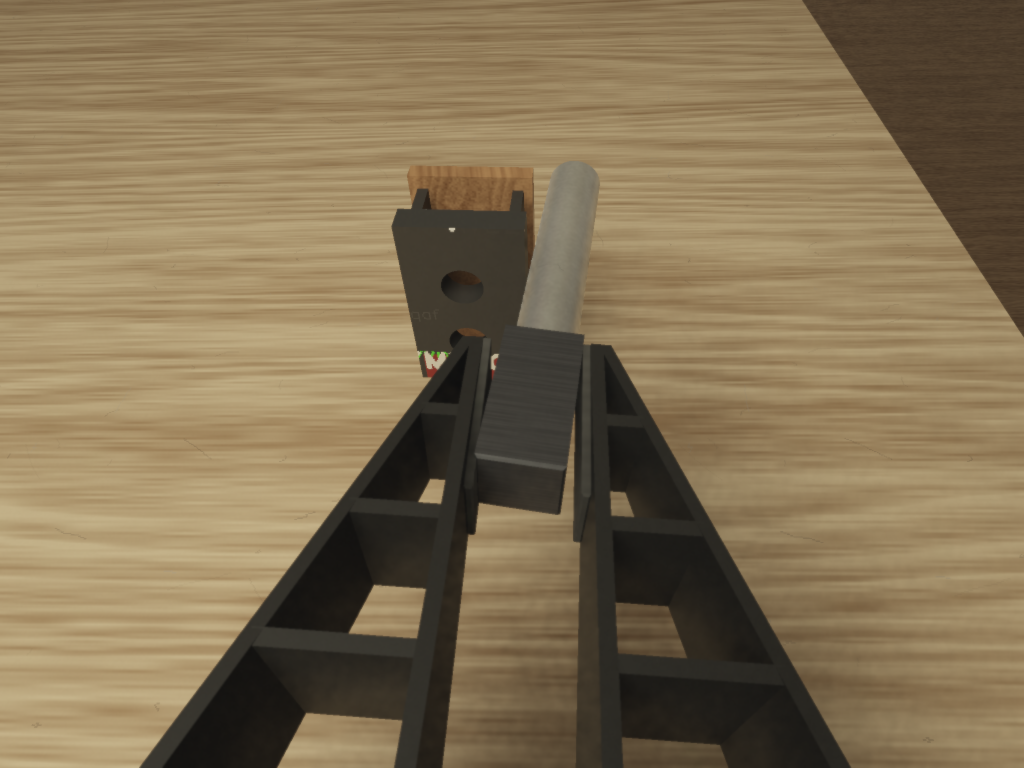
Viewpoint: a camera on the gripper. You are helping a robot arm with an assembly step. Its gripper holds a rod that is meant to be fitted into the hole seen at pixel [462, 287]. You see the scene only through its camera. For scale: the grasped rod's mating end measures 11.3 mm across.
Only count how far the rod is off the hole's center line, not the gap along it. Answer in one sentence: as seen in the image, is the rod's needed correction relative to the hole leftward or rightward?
Its needed correction is leftward.
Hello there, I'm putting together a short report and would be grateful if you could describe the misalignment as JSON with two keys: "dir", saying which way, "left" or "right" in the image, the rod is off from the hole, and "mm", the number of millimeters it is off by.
{"dir": "right", "mm": 23.6}
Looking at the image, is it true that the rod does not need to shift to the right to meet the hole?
Yes
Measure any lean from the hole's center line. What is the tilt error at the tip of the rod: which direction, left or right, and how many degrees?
Right, 4°
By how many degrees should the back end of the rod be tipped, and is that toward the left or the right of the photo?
4°, toward the right.
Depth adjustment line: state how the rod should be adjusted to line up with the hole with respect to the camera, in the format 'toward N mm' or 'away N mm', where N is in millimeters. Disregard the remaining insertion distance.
away 37.6 mm
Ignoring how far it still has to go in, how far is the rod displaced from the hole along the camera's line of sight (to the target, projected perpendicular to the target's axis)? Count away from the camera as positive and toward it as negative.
-37.6 mm
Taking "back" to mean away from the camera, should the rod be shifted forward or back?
back
